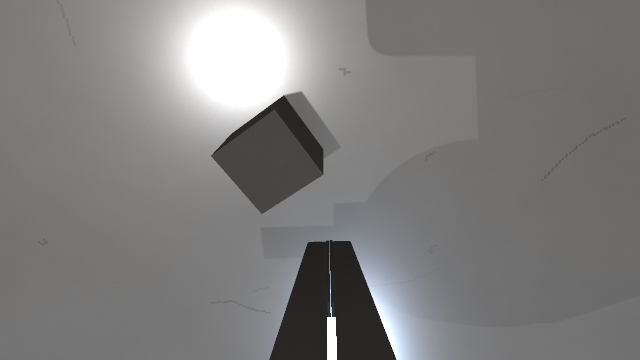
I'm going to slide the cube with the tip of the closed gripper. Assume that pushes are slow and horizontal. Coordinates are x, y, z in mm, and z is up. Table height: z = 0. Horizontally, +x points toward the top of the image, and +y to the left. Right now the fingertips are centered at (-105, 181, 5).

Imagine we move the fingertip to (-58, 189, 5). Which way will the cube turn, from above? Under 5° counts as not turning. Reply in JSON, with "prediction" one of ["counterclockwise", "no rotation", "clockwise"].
{"prediction": "counterclockwise"}
